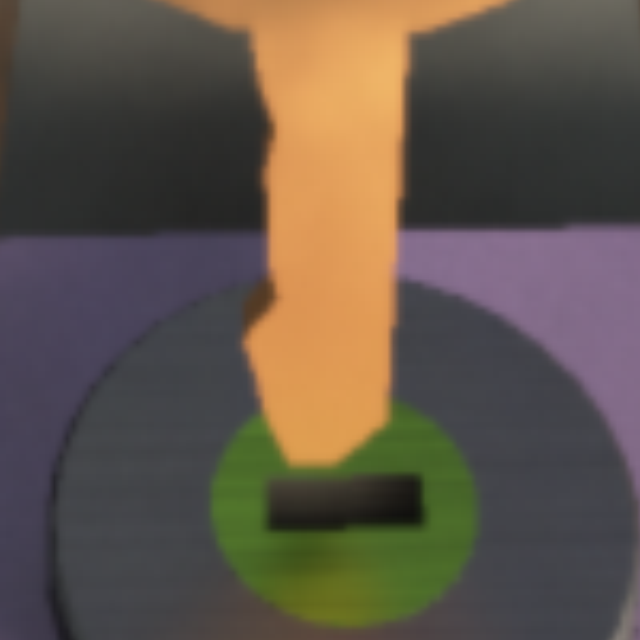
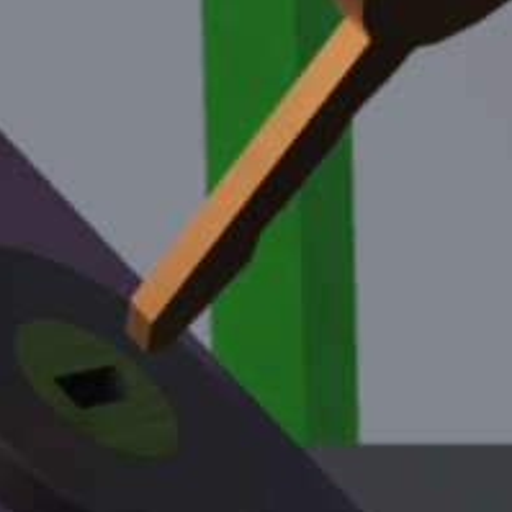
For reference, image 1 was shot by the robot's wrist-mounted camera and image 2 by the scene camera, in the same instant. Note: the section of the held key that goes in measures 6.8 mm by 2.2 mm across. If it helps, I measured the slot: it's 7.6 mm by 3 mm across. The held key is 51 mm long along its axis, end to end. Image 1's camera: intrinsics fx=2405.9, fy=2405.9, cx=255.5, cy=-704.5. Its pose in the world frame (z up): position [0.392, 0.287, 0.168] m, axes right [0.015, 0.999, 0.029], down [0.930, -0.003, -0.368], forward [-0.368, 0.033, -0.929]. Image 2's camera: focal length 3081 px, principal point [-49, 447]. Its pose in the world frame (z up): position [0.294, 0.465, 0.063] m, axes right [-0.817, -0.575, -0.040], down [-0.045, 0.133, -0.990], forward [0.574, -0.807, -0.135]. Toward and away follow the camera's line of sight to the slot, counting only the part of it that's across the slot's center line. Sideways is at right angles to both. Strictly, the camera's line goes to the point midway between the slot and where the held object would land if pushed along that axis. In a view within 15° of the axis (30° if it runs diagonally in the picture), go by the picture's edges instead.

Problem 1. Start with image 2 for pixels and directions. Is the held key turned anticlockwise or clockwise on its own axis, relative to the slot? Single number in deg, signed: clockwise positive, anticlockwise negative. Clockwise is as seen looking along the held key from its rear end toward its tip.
3
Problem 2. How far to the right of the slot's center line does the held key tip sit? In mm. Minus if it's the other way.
0.6
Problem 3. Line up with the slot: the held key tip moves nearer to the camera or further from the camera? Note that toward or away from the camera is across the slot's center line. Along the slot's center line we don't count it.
nearer
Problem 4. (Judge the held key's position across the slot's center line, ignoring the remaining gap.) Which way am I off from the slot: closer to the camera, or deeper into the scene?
Deeper into the scene.
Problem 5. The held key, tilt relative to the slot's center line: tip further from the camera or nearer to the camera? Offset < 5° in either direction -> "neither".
neither
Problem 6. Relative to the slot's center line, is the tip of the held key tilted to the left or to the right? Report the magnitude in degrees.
0°
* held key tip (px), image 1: [311, 444]
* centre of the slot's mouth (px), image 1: [344, 502]
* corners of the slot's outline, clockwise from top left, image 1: [264, 476], [420, 473], [426, 528], [266, 531]
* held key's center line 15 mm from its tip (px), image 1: [319, 211]
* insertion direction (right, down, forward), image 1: [-0.01, 0.90, 0.44]
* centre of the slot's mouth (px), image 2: [96, 387]
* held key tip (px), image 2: [144, 340]
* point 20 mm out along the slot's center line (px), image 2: [270, 162]
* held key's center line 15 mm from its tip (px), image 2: [275, 171]
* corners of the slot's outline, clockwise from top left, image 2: [50, 378], [112, 365], [141, 396], [80, 410]
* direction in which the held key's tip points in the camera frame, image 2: [-0.52, 0.70, 0.49]
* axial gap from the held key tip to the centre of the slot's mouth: 4.1 mm
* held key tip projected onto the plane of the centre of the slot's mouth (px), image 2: [110, 384]
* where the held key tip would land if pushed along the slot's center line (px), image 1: [310, 503]
